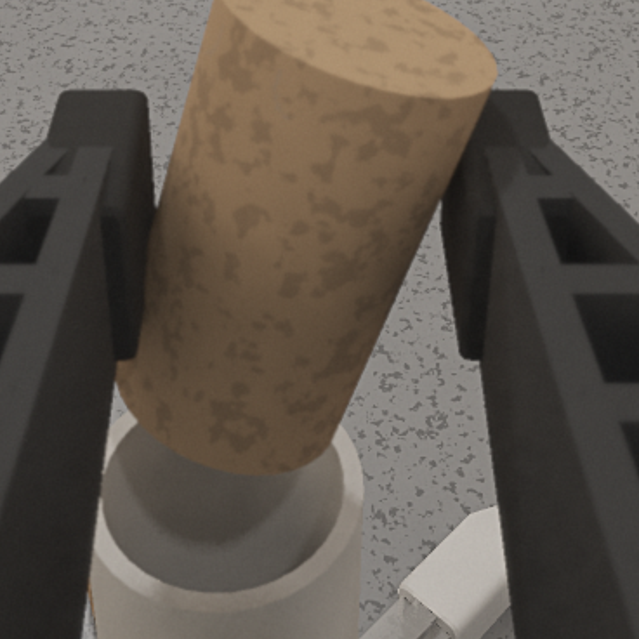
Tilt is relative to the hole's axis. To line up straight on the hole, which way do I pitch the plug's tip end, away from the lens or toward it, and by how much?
Away from the lens, 6.6°
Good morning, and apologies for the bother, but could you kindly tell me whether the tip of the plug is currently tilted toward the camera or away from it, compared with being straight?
Toward
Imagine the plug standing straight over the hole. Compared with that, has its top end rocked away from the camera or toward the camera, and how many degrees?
Away from the camera, 6.6 degrees.
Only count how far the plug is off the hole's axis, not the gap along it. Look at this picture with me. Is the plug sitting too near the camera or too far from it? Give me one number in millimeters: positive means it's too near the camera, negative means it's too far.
-0.6 mm
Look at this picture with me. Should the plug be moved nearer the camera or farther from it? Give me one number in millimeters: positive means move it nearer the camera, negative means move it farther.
+0.6 mm
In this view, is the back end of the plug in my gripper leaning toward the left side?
No
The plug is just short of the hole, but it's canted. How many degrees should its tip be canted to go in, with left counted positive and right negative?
-18.1°
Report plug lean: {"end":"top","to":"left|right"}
{"end":"top","to":"right"}
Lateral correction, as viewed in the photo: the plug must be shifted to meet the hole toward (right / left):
Left
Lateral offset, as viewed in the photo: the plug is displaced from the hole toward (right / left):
Right
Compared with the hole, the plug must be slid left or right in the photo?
Left
